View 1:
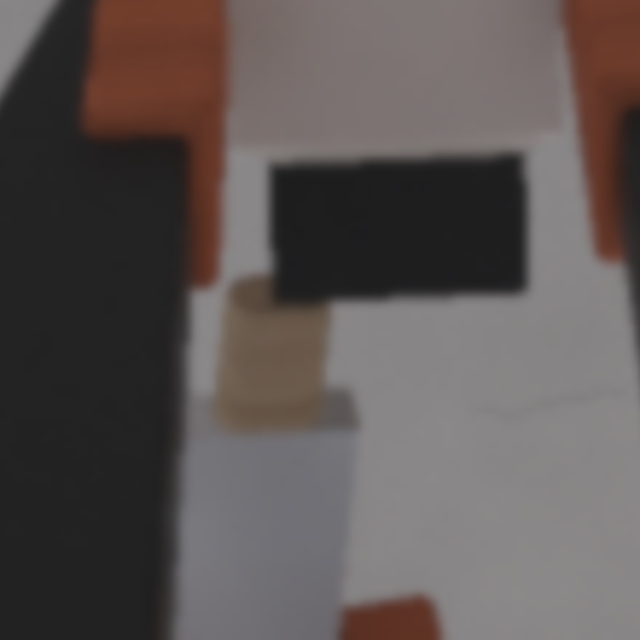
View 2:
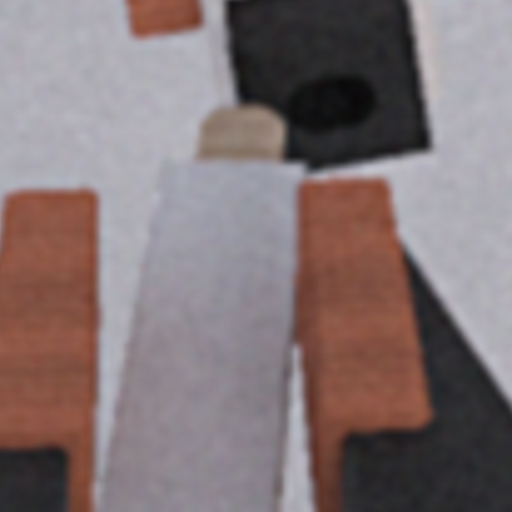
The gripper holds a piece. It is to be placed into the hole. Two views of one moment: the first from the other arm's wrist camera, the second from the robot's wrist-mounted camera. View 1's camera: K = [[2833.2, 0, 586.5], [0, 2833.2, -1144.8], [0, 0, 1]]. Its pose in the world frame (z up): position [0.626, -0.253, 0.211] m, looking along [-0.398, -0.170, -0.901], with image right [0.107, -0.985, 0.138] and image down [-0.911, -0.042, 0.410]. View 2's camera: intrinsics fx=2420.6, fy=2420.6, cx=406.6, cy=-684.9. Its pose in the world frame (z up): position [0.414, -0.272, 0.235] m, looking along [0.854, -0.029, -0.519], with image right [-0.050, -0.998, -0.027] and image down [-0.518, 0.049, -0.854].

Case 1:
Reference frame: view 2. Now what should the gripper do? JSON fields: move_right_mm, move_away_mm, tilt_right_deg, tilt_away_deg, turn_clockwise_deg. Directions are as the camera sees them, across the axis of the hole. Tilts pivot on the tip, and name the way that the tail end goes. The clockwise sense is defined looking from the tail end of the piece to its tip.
{"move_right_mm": 5.5, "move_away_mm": 0.2, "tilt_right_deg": 7, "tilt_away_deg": -1, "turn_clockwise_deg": -9}
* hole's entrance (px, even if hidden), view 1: (400, 243)
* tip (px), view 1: (279, 292)
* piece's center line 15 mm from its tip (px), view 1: (247, 597)
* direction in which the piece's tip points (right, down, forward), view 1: [0.11, -0.99, -0.10]
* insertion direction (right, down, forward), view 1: [-0.01, -1.00, -0.10]
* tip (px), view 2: (241, 128)
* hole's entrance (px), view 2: (331, 103)
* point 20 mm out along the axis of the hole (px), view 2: (359, 304)
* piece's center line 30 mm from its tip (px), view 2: (194, 484)
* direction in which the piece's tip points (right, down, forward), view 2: [0.01, -0.24, 0.97]
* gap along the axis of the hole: 0.18 cm
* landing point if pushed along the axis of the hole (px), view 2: (240, 112)
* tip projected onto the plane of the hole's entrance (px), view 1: (278, 255)

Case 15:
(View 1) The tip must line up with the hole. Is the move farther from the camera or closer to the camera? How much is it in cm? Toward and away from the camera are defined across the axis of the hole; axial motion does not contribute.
farther, 0.03 cm

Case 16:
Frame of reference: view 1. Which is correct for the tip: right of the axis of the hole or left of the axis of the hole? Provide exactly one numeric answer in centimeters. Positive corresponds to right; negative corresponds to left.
-0.55
